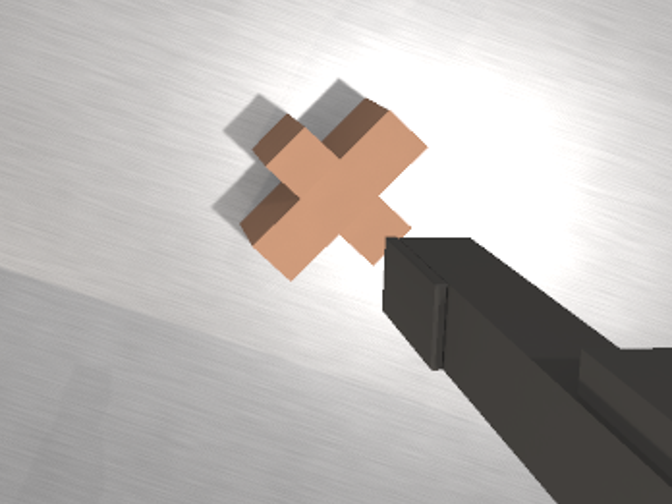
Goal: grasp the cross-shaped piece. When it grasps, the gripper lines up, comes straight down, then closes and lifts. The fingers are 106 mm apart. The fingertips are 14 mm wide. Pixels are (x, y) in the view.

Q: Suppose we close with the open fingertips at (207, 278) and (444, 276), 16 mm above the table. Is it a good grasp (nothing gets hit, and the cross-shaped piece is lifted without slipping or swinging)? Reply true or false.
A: false
